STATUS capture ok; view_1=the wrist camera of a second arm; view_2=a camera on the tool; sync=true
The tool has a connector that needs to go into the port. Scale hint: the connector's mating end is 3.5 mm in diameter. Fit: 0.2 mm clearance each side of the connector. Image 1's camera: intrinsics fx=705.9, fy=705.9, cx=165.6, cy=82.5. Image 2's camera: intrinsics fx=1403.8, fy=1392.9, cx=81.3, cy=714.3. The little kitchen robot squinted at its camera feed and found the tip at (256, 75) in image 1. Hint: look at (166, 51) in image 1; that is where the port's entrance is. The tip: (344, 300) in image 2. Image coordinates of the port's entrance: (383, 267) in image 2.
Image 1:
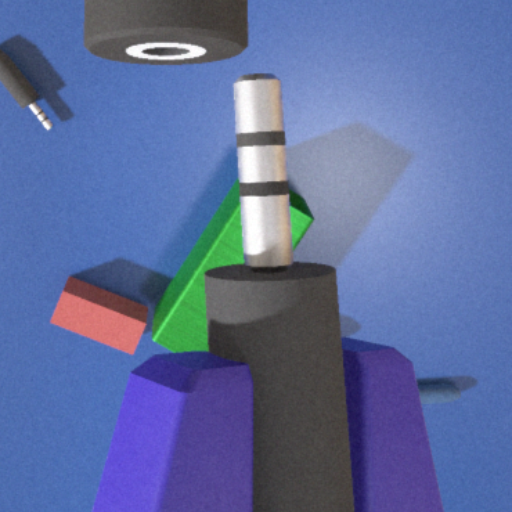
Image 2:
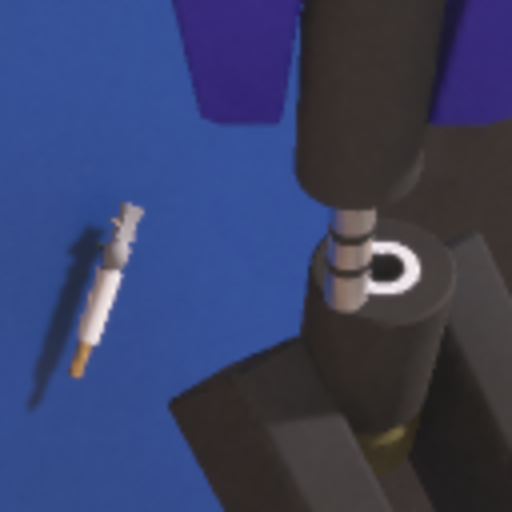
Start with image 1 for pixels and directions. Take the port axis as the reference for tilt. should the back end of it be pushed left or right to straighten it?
left

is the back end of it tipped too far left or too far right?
right

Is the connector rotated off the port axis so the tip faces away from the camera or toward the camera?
Toward

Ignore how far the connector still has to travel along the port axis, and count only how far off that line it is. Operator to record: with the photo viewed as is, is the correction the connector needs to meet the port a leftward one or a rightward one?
Leftward

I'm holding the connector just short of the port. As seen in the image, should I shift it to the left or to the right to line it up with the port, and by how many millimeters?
To the left, 6.8 mm

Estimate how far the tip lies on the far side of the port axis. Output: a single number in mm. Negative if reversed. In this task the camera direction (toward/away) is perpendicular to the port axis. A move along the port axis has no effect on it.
-1.9

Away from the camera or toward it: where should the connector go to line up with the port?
Away from it
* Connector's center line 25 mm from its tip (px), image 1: (279, 433)
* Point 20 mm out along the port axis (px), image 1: (166, 320)
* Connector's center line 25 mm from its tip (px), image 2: (369, 35)
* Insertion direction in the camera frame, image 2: [0.04, 0.45, 0.89]
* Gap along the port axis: 2.3 mm
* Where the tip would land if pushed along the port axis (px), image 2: (341, 319)
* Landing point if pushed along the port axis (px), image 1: (256, 44)

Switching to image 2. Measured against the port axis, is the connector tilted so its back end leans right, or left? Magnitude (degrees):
Left, 3°

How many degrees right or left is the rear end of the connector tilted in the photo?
3° left.
